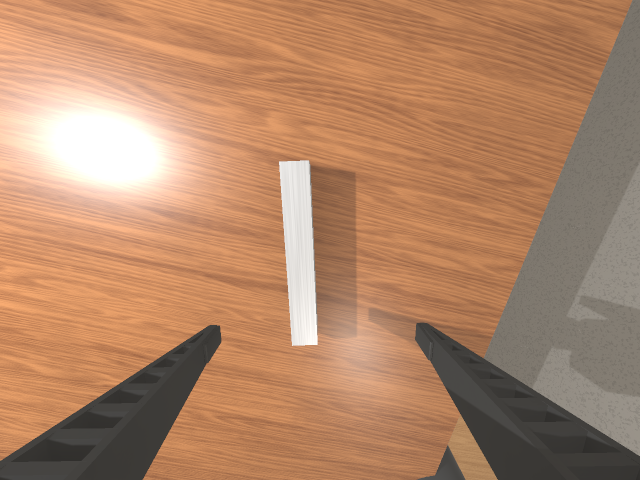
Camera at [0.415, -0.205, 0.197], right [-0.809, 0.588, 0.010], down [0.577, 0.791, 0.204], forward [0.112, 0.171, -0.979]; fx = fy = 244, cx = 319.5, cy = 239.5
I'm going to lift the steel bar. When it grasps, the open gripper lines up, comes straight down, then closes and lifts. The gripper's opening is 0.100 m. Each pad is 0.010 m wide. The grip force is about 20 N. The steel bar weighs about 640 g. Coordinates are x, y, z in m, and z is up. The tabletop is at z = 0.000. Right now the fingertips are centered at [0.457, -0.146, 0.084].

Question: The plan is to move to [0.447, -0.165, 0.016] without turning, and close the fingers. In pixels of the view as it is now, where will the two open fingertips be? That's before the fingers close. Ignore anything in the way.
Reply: [248, 256] and [378, 255]

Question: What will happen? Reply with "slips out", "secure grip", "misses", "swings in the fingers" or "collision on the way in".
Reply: secure grip
